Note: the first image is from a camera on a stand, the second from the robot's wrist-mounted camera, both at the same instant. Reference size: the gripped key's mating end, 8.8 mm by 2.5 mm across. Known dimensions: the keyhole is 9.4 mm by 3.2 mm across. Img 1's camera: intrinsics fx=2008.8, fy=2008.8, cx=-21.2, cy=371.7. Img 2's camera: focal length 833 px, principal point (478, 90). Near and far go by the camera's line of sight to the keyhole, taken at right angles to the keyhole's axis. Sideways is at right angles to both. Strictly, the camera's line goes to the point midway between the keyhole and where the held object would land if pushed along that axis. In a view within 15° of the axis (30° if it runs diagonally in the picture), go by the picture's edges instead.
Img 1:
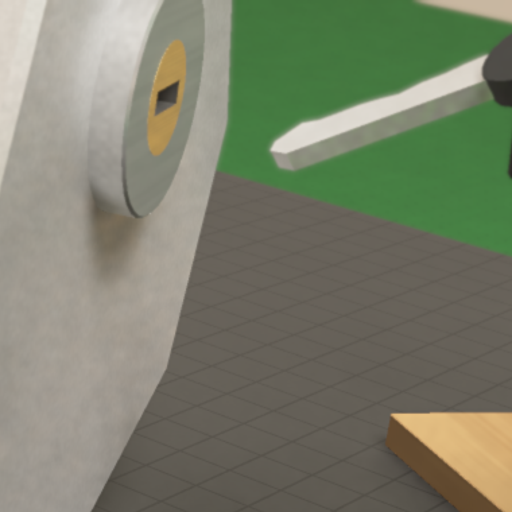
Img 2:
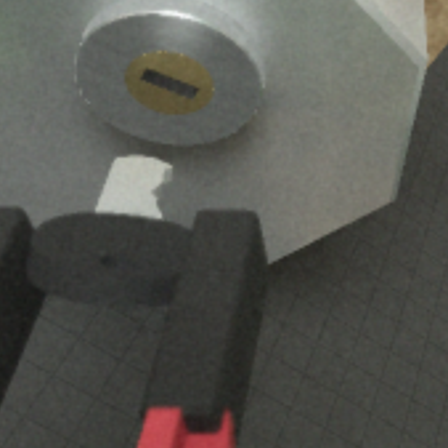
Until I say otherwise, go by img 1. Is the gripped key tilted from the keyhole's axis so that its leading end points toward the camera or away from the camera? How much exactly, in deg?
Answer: 14° away

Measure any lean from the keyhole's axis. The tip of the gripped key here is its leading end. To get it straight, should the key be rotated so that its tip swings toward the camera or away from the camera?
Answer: Toward the camera

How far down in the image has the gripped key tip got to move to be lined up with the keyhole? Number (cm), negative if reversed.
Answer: -0.43

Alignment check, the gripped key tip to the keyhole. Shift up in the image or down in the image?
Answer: up

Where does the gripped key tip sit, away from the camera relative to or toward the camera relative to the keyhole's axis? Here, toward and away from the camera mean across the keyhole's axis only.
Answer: away

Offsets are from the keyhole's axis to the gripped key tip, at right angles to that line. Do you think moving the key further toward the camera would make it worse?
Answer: No

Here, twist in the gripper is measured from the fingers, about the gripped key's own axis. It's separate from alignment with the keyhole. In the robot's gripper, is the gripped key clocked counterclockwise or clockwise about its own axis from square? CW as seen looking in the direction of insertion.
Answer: clockwise

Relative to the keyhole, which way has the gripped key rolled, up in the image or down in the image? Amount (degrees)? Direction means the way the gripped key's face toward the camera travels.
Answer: 15° down

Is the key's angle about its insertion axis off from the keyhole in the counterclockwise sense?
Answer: Yes.

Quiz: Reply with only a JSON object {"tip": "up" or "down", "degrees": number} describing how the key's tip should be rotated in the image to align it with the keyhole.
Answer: {"tip": "up", "degrees": 29}

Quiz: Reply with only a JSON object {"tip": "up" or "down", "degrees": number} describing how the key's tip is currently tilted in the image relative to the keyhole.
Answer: {"tip": "down", "degrees": 29}
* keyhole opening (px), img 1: (166, 98)
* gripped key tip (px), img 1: (277, 154)
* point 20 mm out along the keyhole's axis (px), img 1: (321, 127)
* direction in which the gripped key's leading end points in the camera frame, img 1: [-0.80, 0.27, 0.54]
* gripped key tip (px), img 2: (144, 164)
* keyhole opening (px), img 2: (169, 84)
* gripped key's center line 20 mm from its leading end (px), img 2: (133, 205)
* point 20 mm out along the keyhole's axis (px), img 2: (146, 170)
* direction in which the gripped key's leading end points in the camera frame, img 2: [-0.30, -0.21, 0.93]
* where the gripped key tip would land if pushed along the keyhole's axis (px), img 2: (162, 101)
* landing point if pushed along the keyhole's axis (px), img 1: (162, 132)
